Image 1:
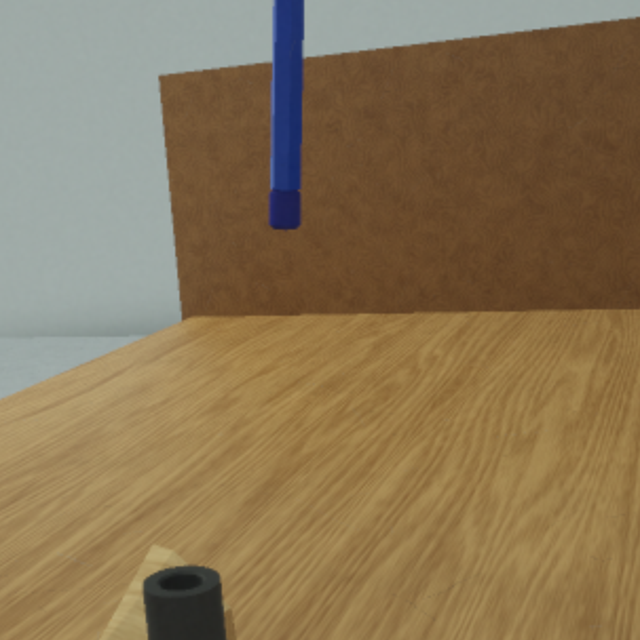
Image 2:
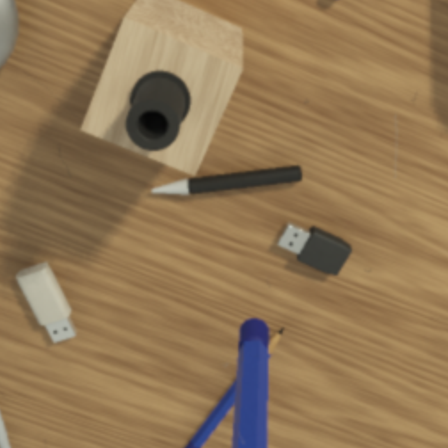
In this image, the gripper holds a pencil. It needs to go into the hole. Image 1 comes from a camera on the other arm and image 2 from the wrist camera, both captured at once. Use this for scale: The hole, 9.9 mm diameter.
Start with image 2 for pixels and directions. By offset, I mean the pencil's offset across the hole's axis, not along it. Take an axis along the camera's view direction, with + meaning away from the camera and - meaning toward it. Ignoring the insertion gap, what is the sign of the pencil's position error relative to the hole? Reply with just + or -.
+
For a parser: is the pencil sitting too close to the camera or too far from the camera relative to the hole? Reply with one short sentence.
It is too far from the camera.
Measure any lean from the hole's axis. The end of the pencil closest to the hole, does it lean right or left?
It leans right.
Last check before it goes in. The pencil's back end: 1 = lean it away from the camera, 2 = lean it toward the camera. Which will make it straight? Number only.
2
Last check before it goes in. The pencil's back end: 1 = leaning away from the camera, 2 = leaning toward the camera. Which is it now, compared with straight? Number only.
1
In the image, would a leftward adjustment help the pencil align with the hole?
Yes
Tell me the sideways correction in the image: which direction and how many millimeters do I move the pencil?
Left, 35.6 mm
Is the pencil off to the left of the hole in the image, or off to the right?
It's off to the right.
